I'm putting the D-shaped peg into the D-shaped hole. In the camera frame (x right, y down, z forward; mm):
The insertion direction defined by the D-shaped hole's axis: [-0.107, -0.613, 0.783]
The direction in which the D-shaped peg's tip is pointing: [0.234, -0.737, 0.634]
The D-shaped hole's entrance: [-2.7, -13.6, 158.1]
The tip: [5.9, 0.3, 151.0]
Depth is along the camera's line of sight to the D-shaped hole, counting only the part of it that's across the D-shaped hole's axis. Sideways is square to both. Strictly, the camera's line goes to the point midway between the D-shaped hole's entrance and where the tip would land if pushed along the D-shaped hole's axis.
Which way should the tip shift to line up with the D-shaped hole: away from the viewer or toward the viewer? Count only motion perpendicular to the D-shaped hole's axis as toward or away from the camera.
toward

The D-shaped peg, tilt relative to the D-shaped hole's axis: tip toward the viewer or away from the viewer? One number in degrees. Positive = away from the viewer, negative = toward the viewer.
-8

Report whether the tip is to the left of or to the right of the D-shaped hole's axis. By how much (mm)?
right, 5.9 mm

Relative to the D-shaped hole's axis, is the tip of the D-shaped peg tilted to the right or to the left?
right
